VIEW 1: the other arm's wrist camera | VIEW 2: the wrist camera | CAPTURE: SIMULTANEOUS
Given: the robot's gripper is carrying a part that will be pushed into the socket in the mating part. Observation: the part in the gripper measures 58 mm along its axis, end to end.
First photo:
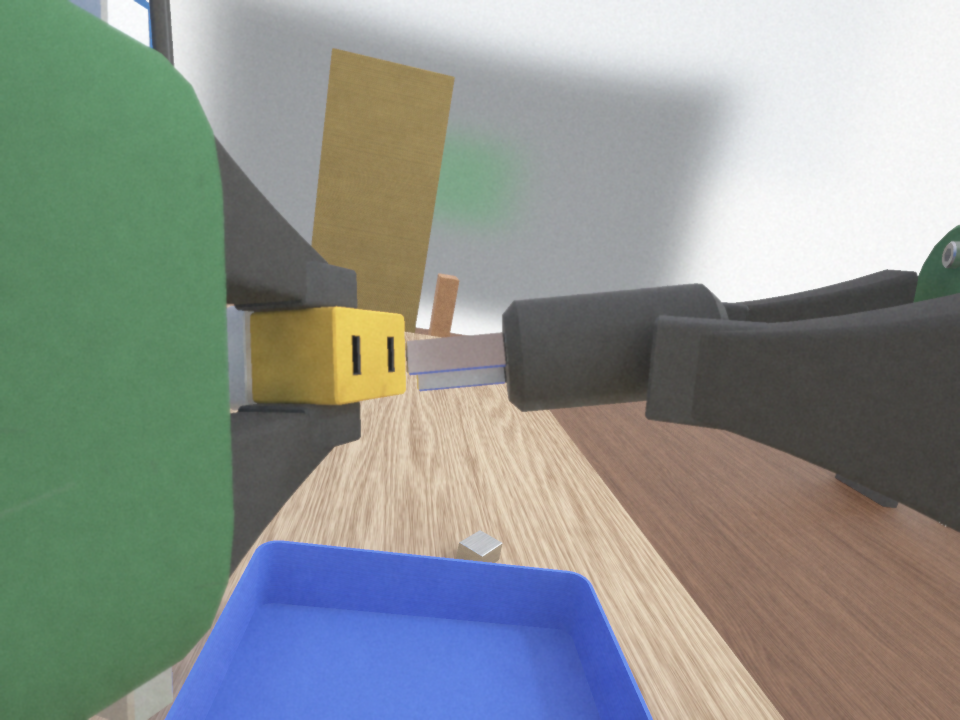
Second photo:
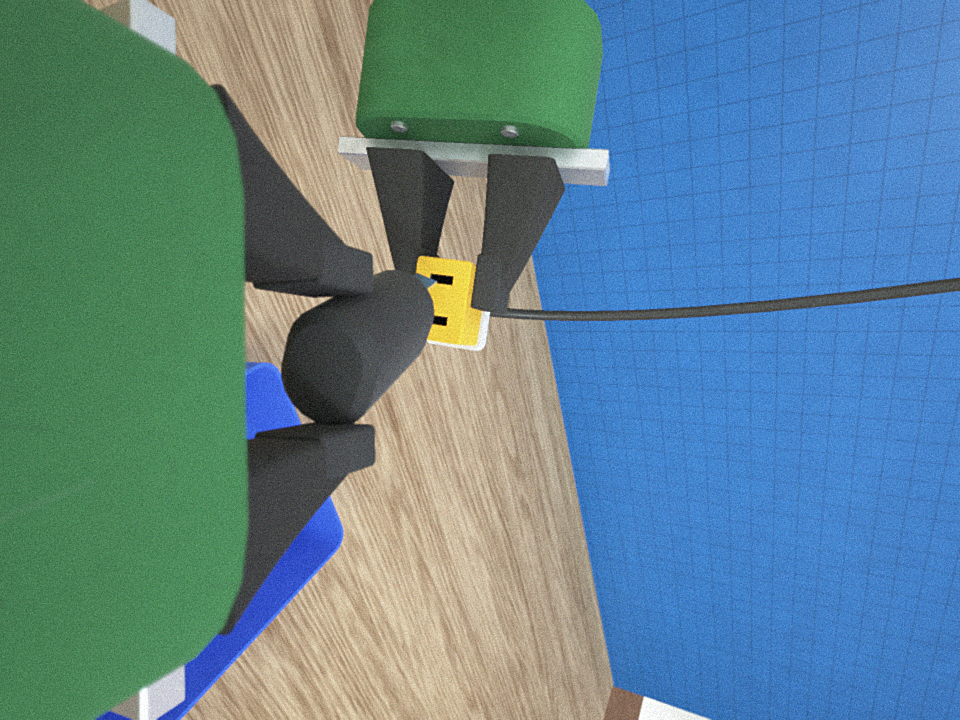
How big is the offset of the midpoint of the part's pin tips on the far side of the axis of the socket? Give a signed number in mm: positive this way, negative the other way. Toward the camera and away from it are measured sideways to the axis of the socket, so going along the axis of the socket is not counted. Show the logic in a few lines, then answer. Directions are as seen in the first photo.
The first photo: leading end at [411, 367], socket at [374, 354]
The second photo: leading end at [420, 298], socket at [438, 299]
Let g be the gap along the axis, d the offset away from the first photo's camera, and s the offset downward in the first photo
s ≈ 2.7 mm
In the first photo it looks 7.2 mm out along the axis: 0.84 g + 0.54 d - 0.01 s = 7.2
In the second photo it looks 1.2 mm across the axis (down is positive): 0.99 d + 0.14 s = 1.2
Solving: g = 8.1 mm, d = 0.8 mm
Answer: 0.8
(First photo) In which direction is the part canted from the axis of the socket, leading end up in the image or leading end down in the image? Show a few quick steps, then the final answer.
Leading end at [411, 367]
30 mm back along its center line: [562, 353]
If it were straight, that would be at [561, 365]
The difference has a component of 11.6 px up in the image
At about 5.33 px/mm, that's 11.6 / 5.33 = 2.2 mm
Its rear end leans asin(2.2 / 30) = 4° that way, so its leading end points down in the image
Answer: Down
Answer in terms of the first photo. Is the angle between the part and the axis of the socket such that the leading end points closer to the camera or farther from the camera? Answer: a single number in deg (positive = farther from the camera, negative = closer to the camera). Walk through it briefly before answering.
If it were straight, the part would be seen about 61° from end-on
It's seen about 82° from end-on
Its rear end leans 82 - 61 = 21° farther from the camera, so its leading end points closer to the camera
Answer: -21
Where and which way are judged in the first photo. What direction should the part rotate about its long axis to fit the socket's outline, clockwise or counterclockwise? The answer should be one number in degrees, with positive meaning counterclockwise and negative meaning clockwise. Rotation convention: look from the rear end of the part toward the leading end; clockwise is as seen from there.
17
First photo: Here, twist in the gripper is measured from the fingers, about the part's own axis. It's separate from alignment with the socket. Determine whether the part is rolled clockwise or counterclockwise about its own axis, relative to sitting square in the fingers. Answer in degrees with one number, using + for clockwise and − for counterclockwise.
27
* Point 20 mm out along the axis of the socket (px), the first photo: [465, 352]
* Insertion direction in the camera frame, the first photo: [-0.93, 0.02, 0.37]
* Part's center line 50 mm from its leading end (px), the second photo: [342, 359]
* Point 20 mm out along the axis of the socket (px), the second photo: [414, 292]
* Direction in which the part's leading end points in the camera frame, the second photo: [0.23, -0.37, 0.90]
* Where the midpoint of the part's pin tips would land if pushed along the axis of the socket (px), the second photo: [429, 301]
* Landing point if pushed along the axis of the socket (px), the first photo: [377, 368]
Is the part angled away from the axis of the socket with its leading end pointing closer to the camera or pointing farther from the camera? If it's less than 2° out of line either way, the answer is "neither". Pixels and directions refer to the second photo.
Farther
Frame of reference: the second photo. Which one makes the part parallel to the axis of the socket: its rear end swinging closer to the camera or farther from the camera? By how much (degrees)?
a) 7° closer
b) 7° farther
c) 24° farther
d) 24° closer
b
